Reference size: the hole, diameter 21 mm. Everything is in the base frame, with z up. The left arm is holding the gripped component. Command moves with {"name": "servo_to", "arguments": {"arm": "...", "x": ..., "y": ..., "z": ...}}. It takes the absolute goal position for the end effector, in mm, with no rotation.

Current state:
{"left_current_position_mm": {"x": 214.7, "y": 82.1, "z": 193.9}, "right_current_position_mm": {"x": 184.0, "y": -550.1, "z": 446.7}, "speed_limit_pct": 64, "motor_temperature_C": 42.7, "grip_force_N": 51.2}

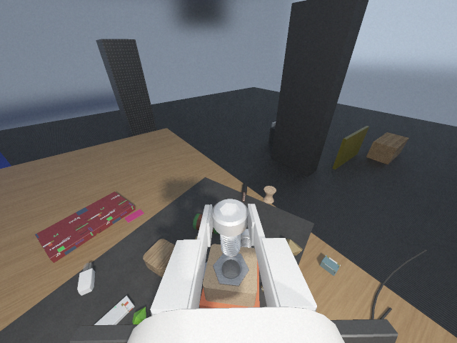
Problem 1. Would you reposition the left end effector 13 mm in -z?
{"name": "servo_to", "arguments": {"arm": "left", "x": 214.7, "y": 82.1, "z": 180.9}}
